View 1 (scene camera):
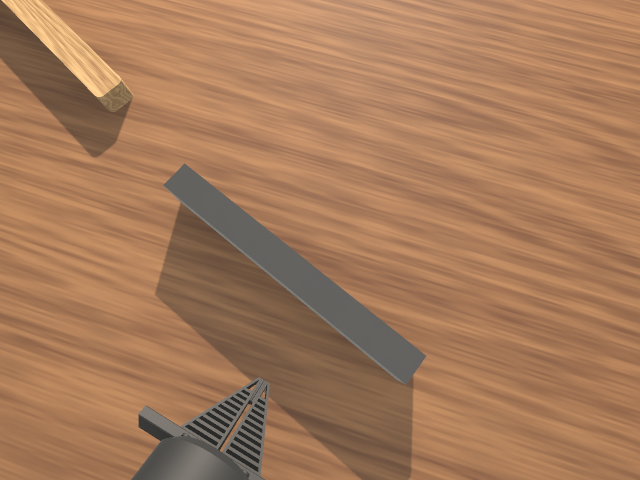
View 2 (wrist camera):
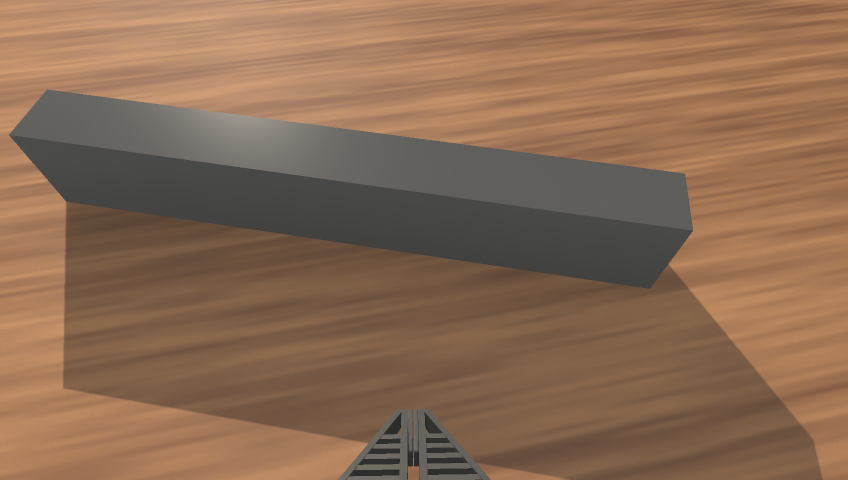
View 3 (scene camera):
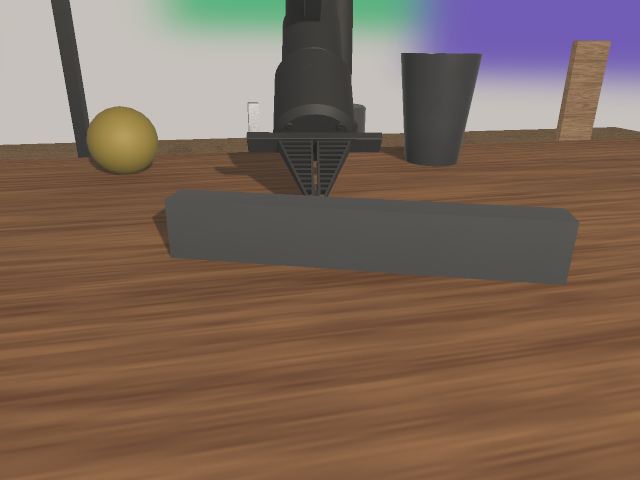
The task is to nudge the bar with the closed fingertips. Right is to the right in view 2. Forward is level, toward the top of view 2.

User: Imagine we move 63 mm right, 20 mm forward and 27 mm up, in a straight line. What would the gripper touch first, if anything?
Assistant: Nothing

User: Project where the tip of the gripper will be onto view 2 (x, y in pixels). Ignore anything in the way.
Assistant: [683, 295]

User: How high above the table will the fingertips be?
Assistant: 36 mm

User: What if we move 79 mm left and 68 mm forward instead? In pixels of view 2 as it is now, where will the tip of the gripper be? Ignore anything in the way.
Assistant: [168, 199]

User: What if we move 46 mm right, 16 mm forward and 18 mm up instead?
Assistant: [603, 328]
